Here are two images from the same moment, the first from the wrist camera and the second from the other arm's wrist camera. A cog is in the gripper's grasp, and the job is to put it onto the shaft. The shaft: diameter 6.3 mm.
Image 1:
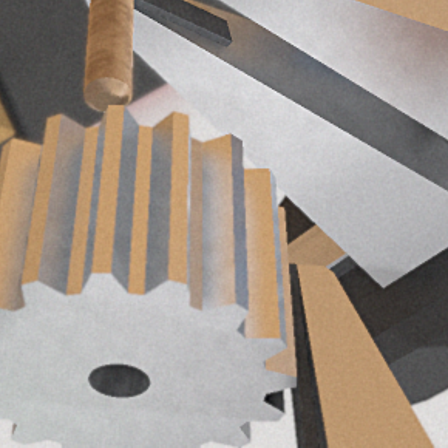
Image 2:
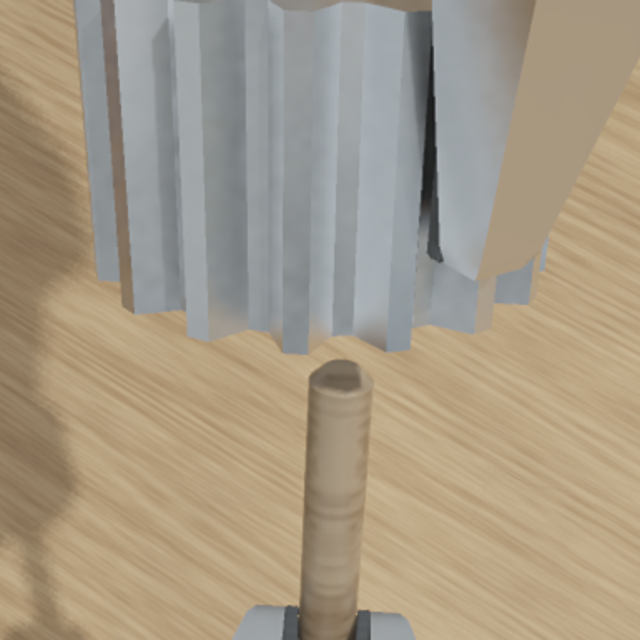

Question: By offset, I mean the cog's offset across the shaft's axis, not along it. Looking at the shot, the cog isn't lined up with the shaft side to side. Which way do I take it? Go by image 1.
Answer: Left
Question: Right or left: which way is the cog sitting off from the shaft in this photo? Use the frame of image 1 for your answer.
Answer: right
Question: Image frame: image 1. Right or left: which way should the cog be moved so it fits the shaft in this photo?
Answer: left
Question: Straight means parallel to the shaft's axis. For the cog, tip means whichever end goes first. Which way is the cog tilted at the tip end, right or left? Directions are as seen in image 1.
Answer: Right
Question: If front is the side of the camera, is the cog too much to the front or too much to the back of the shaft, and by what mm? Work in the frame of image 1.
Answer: Too much to the back, 5.4 mm.
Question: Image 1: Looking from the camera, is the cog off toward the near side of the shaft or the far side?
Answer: Far side
